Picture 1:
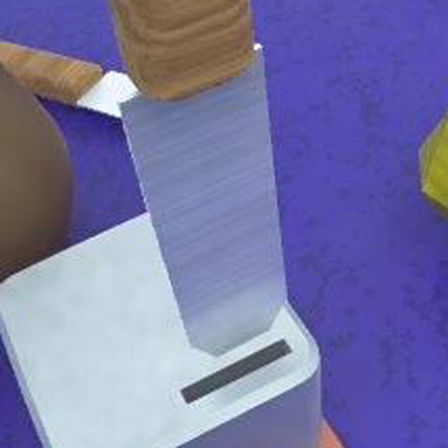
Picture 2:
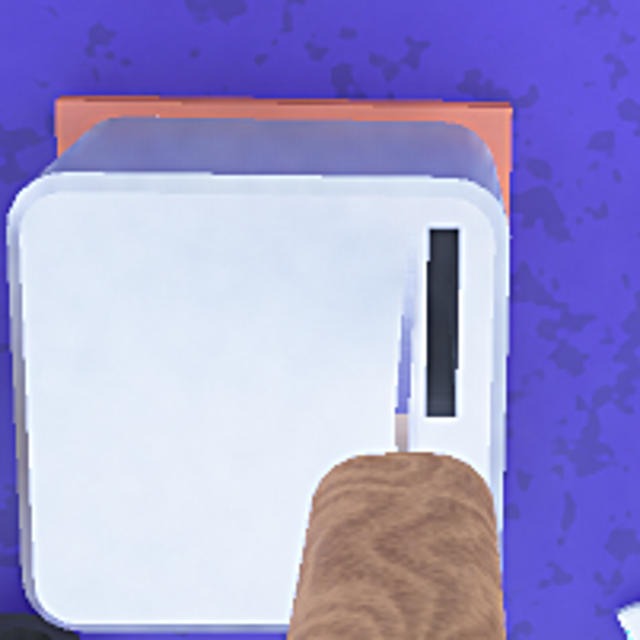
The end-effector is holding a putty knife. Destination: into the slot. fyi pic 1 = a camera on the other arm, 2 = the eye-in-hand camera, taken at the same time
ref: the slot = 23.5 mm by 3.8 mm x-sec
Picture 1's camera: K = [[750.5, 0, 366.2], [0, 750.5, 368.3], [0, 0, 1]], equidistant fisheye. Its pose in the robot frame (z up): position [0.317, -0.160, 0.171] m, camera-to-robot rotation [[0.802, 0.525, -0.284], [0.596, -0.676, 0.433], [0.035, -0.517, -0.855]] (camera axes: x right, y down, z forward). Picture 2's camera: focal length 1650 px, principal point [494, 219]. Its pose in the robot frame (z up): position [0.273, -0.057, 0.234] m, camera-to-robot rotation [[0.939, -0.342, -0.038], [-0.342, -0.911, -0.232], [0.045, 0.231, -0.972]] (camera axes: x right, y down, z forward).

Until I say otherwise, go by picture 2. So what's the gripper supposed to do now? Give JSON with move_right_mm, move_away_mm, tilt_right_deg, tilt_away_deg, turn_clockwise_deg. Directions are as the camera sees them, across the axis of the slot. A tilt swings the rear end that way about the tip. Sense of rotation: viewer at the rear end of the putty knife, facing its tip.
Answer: {"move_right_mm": 3.2, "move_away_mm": 3.7, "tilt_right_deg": 1, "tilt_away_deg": -1, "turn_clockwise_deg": 1}
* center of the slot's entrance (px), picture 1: [236, 370]
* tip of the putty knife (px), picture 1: [243, 342]
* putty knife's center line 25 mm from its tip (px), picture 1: [226, 261]
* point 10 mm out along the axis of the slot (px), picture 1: [230, 342]
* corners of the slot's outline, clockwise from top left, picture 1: [179, 389], [283, 338], [293, 351], [187, 404]
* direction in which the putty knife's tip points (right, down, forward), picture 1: [-0.02, 0.52, 0.85]
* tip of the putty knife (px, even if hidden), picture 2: [414, 301]
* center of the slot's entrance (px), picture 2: [442, 323]
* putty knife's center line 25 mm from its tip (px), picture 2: [411, 372]
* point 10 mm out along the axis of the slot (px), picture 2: [443, 349]
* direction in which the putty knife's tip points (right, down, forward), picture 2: [-0.03, -0.24, 0.97]
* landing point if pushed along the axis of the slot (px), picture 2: [414, 294]
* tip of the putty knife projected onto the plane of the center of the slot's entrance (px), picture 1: [244, 350]
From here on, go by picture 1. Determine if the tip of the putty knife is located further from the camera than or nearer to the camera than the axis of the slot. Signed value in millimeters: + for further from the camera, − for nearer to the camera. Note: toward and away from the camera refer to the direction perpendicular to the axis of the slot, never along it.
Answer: 4
